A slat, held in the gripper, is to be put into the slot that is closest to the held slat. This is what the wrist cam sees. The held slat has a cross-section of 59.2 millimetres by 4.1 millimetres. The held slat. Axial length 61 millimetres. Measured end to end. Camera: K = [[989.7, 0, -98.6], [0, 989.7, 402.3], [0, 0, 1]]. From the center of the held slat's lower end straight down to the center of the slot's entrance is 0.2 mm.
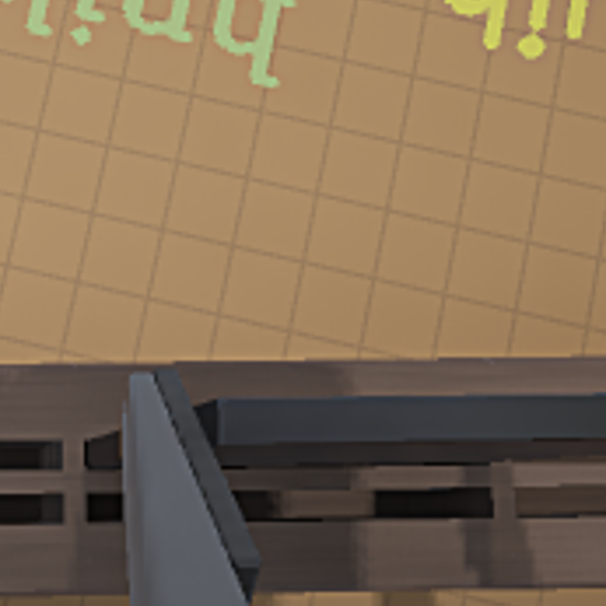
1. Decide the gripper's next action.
It's lined up and straight, so push it straight in.
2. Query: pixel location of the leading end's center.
[288, 451]
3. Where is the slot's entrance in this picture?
[287, 452]
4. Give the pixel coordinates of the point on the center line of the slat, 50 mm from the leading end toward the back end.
[489, 426]
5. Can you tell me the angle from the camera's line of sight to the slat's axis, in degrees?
22 deg
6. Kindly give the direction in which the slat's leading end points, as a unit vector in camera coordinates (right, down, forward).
[0.00, 0.10, 1.00]
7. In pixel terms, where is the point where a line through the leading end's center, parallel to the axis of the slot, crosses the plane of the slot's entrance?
[288, 451]
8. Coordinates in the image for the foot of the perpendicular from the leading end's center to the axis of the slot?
[287, 452]
